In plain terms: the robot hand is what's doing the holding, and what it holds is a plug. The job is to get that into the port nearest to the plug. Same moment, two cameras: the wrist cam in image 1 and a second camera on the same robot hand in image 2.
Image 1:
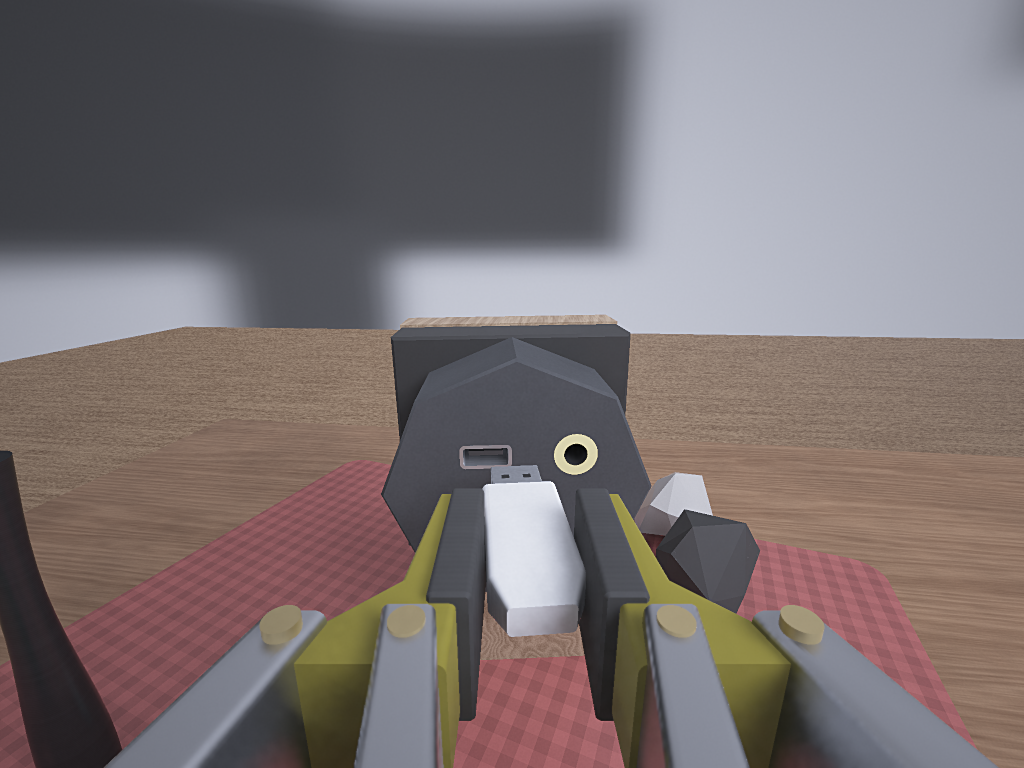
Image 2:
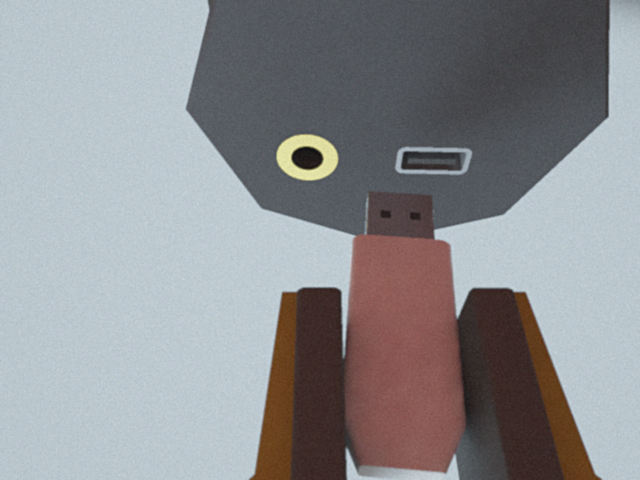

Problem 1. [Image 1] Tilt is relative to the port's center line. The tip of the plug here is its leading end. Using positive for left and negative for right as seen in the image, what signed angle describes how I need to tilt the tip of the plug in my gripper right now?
-3°
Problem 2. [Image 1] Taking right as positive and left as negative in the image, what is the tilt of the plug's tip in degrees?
-3°
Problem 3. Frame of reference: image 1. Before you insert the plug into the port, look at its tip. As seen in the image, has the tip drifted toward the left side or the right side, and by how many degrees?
The left side, 3 degrees
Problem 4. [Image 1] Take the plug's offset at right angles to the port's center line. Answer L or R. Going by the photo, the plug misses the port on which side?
R
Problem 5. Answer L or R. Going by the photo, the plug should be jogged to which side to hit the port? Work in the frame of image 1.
L
